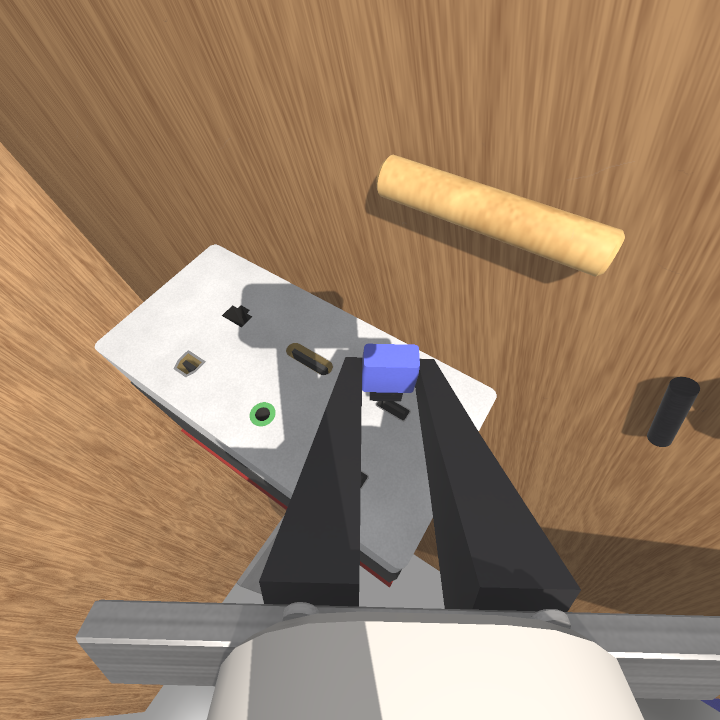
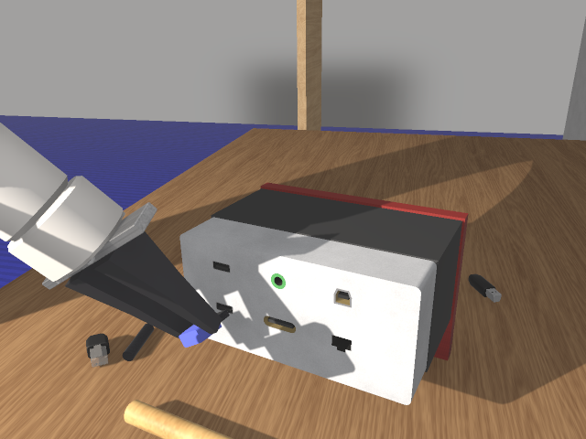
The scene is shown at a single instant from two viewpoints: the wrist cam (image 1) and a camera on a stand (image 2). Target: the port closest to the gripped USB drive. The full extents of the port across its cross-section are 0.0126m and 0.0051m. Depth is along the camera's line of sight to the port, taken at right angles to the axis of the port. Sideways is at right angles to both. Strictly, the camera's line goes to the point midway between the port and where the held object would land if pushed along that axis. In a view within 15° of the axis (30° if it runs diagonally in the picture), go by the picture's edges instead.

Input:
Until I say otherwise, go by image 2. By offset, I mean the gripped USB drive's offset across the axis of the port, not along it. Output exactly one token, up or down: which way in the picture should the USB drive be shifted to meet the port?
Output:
up
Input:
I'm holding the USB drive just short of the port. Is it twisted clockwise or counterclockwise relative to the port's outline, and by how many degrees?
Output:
Counterclockwise, 32.3 degrees.
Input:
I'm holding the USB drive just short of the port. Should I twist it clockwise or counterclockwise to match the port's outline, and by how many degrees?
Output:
Clockwise, 32.3 degrees.
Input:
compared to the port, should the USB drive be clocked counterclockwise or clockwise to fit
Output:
clockwise
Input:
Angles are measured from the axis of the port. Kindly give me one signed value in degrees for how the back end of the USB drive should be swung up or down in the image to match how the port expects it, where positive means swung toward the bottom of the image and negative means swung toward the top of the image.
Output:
+1.5°
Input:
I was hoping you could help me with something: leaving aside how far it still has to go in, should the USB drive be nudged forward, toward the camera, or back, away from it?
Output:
back
